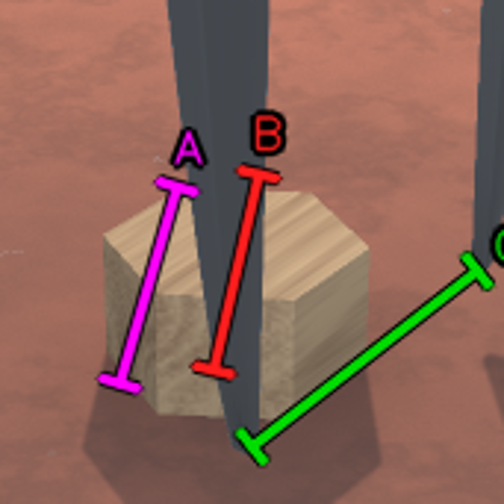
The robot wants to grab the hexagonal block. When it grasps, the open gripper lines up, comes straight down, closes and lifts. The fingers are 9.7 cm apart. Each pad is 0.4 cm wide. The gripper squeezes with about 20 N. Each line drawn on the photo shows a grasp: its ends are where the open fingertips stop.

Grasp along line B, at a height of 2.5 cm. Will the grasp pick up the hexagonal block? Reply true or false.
true
